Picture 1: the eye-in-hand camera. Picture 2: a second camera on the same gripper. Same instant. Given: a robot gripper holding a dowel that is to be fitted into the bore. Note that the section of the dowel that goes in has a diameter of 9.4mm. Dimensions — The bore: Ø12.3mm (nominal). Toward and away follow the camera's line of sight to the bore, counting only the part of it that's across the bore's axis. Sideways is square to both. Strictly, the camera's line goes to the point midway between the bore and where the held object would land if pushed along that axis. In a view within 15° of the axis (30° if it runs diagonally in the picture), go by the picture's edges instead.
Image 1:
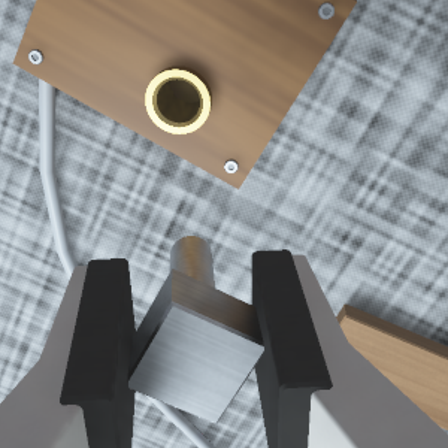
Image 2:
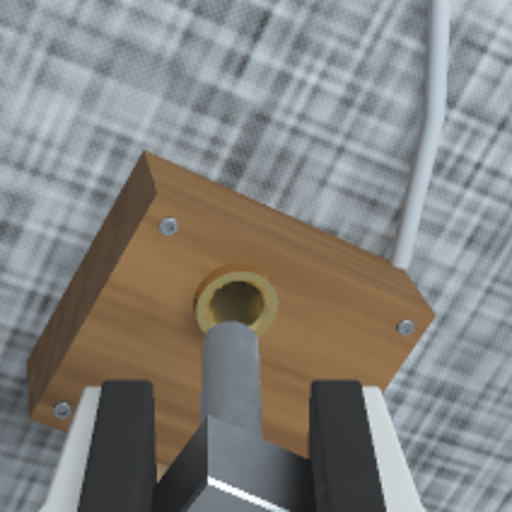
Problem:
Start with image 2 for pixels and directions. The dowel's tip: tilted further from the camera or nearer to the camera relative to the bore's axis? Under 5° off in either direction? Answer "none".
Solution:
none
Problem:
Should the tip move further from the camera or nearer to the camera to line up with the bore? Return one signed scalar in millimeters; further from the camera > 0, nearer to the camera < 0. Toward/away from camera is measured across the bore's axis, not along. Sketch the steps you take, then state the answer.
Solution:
Image 2: tip at [230, 340], bore at [237, 308]
Image 1: tip at [190, 253], bore at [177, 102]
Let g be the gap along the axis, d the offset away from image 2's camera, and s the offset to the right in image 2
s ≈ -3.4 mm
In image 2 it looks 4.6 mm out along the axis: 0.55 g + 0.84 d + 0.01 s = 4.6
In image 1 it looks 26.6 mm out along the axis: 0.34 g - 0.59 d + 0.73 s = 26.6
Solving: g = 44.5 mm, d = -23.6 mm
Answer: 23.6
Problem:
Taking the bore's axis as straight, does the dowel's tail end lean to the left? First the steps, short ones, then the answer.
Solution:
Tip at [230, 340]
30 mm back along its center line: [231, 470]
If it were straight, that would be at [270, 454]
The difference has a component of 42.3 px to the left
At about 7.02 px/mm, that's 42.3 / 7.02 = 6.0 mm
Its tail end leans asin(6.0 / 30) = 12° that way, so its tip points to the right
Answer: Yes
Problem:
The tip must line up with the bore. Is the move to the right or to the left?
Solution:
Right
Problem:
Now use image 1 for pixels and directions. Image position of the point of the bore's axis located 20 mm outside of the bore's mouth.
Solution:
[162, 126]
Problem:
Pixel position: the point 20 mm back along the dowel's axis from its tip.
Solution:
[192, 296]
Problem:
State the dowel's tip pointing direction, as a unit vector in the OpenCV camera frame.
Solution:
[-0.04, -0.38, 0.92]
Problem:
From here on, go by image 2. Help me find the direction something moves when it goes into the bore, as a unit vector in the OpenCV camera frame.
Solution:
[-0.19, -0.43, 0.88]
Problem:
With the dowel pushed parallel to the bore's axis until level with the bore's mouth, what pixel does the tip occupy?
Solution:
[188, 223]
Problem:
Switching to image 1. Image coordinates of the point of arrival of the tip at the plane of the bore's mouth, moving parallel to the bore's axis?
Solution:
[216, 176]
